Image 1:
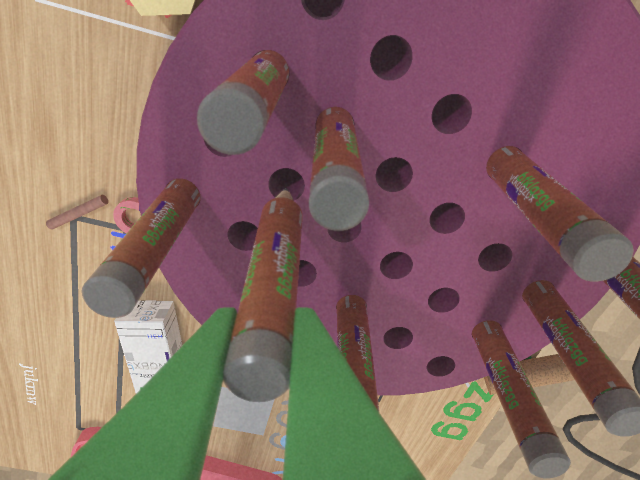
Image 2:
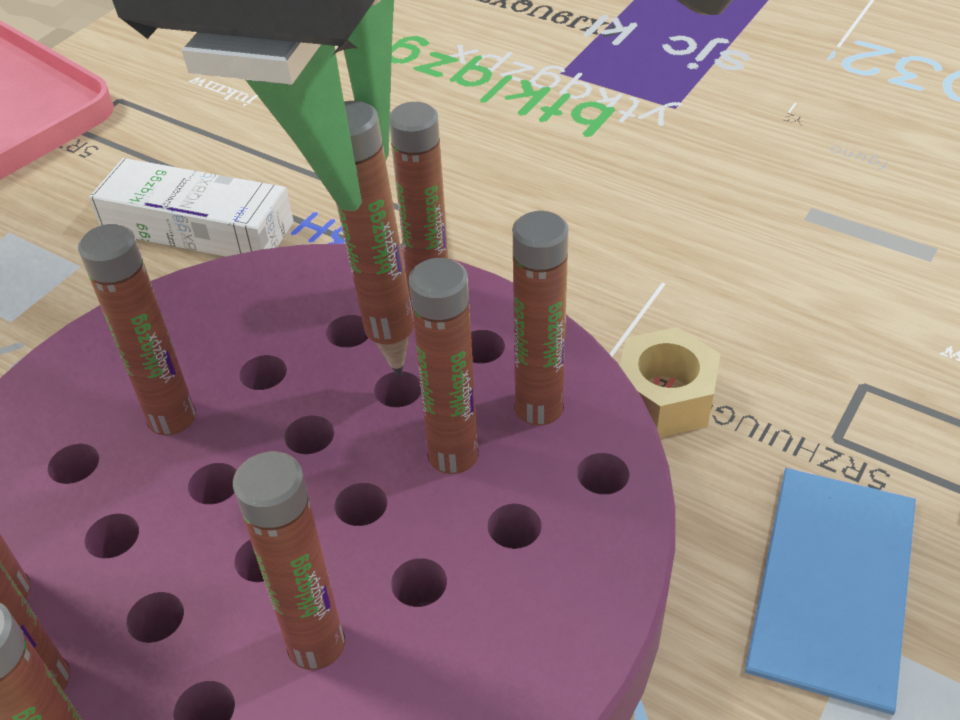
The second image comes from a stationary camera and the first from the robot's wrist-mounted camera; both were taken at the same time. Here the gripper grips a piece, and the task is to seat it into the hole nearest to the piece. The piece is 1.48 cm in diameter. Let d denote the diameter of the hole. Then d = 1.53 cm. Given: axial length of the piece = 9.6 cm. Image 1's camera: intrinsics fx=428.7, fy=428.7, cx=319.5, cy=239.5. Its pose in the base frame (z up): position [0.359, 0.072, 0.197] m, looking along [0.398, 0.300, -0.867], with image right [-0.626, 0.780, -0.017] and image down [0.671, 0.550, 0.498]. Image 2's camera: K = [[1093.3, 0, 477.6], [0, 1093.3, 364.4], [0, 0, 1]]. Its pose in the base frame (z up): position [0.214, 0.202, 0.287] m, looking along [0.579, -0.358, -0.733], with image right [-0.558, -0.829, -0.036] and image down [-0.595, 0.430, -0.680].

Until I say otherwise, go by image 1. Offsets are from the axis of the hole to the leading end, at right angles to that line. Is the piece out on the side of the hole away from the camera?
No

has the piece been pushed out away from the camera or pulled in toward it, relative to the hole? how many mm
pulled in toward the camera, 1.3 mm

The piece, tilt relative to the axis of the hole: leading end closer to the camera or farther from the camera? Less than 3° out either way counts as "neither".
neither

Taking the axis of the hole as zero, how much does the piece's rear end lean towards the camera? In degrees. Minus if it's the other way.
-2

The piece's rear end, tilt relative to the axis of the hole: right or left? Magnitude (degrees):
right, 2°
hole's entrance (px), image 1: x=286, y=185
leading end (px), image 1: x=286, y=189
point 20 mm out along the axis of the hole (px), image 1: x=282, y=205
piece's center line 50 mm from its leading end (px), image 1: x=275, y=261
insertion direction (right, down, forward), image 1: [0.02, -0.50, 0.87]
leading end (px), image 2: x=399, y=375
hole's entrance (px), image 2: x=398, y=389
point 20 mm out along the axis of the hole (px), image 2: x=392, y=345
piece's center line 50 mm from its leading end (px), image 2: x=375, y=254
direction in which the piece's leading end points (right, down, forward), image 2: [0.08, 0.68, 0.73]
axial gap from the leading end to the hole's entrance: 7.5 mm
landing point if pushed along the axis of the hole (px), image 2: x=401, y=391
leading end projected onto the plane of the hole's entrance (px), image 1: x=287, y=182
